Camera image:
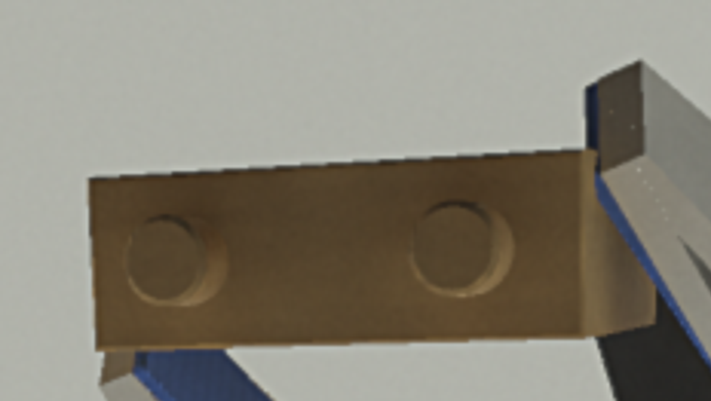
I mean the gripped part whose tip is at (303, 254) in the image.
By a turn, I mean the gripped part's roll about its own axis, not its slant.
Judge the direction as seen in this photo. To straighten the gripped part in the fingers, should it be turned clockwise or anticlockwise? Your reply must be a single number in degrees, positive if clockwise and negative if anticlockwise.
-19
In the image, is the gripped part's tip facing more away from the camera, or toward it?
Toward
